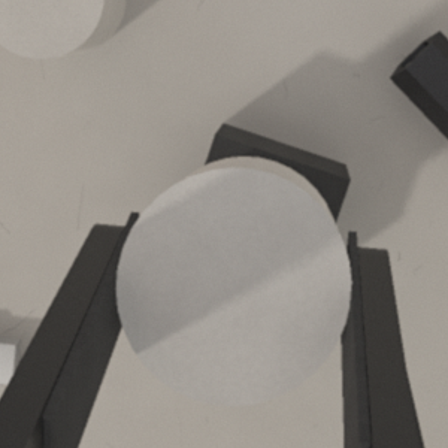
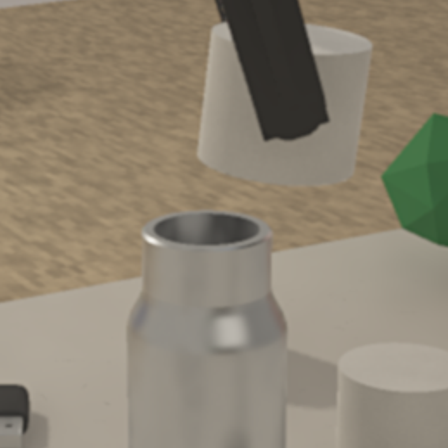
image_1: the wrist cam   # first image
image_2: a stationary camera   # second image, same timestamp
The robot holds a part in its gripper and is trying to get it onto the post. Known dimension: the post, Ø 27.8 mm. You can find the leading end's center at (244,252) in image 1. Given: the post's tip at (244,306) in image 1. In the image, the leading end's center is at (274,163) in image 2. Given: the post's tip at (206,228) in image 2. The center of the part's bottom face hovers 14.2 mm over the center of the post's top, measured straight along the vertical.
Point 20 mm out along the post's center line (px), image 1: (236,347)
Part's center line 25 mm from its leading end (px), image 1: (235,282)
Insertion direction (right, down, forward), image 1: [-0.01, -0.04, 1.00]
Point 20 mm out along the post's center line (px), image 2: (206,139)
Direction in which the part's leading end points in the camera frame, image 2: [-0.06, 0.95, 0.31]
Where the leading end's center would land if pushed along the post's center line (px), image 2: (274,226)
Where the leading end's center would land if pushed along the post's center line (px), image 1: (249,231)
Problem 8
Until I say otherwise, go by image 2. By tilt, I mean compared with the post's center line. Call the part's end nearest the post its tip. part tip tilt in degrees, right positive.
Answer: -6
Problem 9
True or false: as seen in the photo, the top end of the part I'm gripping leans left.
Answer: False
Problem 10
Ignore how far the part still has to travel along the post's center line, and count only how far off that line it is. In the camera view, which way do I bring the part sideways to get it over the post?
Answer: To the left
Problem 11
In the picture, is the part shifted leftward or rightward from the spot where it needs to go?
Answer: It's shifted rightward.
